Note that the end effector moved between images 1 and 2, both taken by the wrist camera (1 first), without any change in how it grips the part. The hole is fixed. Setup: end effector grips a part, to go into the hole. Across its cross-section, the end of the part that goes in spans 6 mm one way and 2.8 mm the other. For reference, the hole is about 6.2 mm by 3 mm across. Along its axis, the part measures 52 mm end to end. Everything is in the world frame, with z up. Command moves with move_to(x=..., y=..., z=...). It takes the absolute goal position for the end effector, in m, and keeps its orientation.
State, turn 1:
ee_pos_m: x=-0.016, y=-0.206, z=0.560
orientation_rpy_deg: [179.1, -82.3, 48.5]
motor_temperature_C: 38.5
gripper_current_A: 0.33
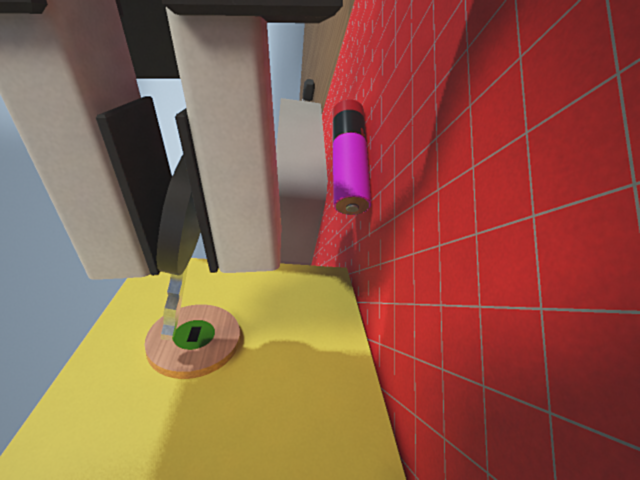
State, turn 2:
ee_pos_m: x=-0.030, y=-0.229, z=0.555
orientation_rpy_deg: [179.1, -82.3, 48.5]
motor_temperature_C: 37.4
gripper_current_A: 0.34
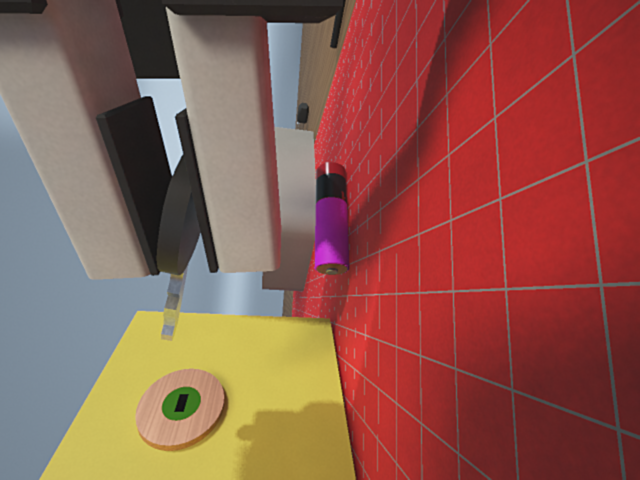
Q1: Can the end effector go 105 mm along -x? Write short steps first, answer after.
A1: Now at x=-0.030, y=-0.229, z=0.555
Move by x=-0.105, y=0.000, z=0.000
x: -0.030 - 0.105 = -0.135
y: -0.229 + 0.000 = -0.229
z: 0.555 + 0.000 = 0.555
Answer: move_to(x=-0.135, y=-0.229, z=0.555)

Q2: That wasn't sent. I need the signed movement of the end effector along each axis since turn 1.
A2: x=-0.014, y=-0.023, z=-0.005
